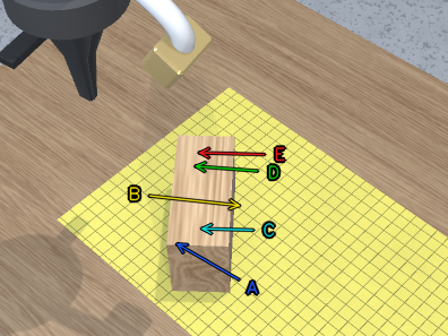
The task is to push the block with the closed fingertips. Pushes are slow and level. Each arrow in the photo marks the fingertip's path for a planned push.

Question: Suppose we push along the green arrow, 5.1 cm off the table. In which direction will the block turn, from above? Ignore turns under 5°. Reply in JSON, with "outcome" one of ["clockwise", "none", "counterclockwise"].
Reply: {"outcome": "counterclockwise"}

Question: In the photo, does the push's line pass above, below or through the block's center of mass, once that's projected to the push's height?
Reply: Above it

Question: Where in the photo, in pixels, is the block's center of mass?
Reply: (203, 213)

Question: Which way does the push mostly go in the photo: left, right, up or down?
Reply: left

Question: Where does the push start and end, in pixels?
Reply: From (257, 170) to (196, 166)
